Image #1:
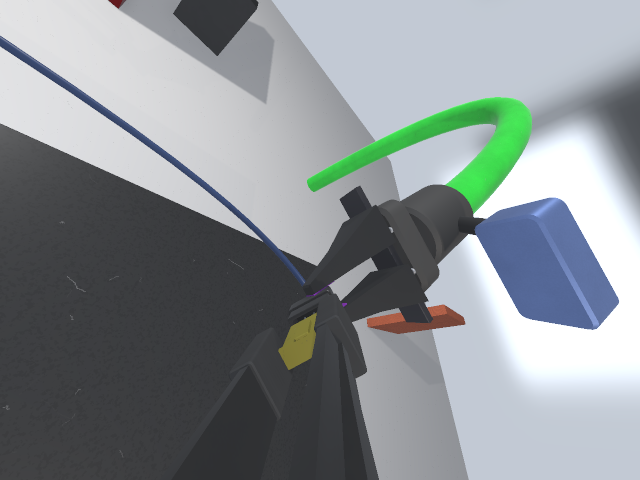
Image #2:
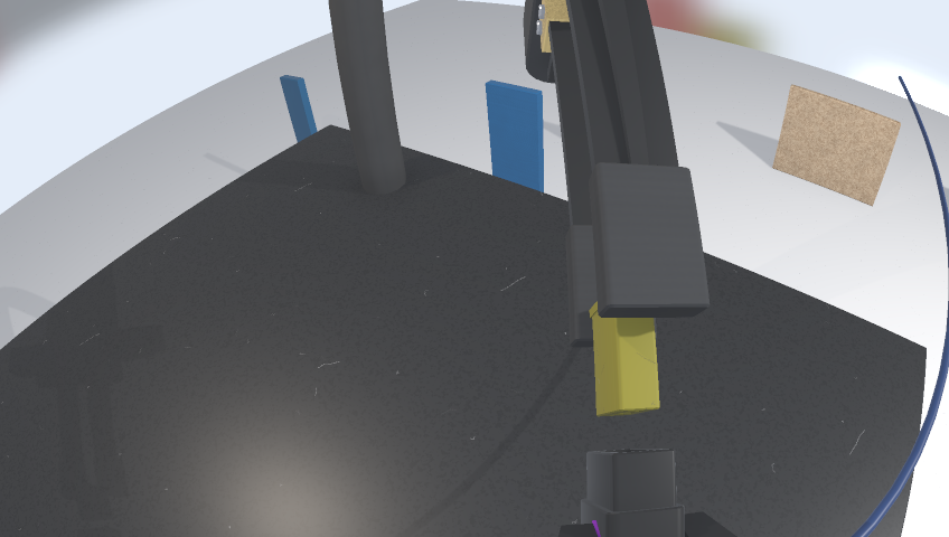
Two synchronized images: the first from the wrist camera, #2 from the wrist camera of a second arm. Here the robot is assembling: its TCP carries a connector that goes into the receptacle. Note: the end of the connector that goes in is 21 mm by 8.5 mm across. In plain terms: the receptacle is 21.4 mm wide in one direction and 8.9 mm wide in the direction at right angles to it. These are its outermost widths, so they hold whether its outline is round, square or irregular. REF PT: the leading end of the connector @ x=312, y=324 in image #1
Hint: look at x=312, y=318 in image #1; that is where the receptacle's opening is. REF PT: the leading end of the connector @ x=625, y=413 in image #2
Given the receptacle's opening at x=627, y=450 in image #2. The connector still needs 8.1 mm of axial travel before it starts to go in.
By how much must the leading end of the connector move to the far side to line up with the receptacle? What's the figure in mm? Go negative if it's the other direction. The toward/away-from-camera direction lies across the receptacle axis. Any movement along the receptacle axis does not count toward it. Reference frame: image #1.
0.1
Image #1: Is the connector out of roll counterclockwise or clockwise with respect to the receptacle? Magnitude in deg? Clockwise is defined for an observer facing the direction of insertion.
0.0 degrees
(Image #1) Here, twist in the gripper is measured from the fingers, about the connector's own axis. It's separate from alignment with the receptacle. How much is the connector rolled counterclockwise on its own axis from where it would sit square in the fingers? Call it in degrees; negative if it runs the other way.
0.0
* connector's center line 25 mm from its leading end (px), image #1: x=307, y=346
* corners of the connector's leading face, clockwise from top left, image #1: x=290, y=326, x=326, y=307, x=333, y=321, x=298, y=341
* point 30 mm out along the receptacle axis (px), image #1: x=308, y=343
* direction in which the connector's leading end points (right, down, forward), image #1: [0.01, 0.00, 1.00]
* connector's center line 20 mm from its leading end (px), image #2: x=621, y=322
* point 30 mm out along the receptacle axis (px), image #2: x=619, y=314
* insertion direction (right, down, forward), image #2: [0.00, 0.95, -0.33]
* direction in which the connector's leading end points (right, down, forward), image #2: [0.00, 0.95, -0.33]
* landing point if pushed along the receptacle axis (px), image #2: x=627, y=450
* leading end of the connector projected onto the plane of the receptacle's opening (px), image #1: x=313, y=318
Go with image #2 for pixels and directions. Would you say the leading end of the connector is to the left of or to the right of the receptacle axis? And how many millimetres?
0.0 mm
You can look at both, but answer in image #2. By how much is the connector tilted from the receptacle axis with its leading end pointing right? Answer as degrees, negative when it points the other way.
-0.2
